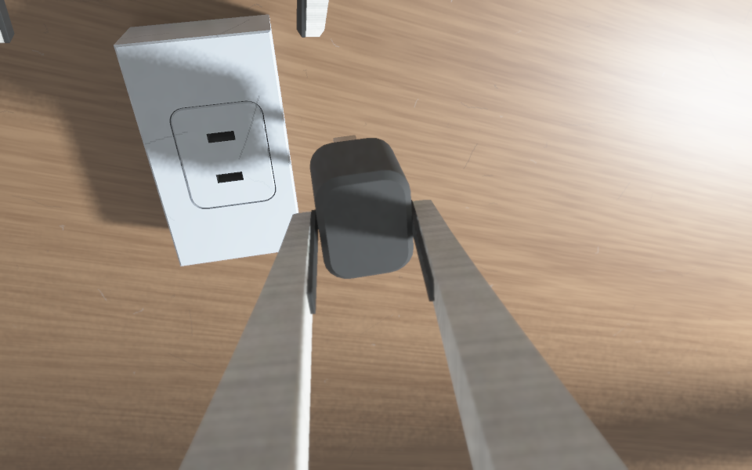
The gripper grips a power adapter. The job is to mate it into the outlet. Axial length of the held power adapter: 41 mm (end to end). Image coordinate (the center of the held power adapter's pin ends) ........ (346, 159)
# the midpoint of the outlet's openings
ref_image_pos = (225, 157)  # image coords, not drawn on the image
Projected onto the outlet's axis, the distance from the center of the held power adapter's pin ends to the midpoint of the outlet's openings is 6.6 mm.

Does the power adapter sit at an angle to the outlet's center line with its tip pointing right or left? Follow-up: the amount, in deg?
right, 1 degree

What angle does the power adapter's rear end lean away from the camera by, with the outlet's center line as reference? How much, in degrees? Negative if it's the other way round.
-1

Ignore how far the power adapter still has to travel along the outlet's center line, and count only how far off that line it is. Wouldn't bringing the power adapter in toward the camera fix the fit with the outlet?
Yes

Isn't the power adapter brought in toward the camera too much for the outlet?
No

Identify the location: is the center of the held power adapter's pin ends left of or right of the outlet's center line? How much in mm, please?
right, 34.2 mm
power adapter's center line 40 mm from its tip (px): (366, 228)
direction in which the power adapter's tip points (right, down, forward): [-0.15, -0.51, 0.85]
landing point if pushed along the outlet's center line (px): (343, 150)
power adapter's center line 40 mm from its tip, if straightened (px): (371, 231)
